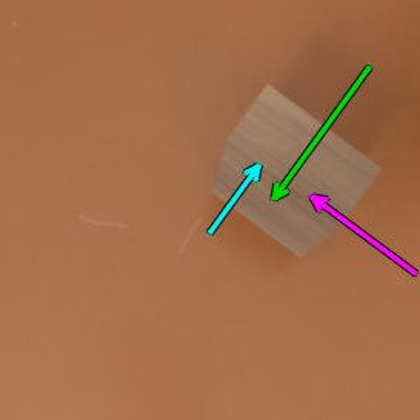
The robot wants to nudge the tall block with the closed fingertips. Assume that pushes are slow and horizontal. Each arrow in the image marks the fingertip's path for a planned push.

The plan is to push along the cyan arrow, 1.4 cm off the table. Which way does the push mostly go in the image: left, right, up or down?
up

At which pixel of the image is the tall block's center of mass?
[286, 181]

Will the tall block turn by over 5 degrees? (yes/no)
yes
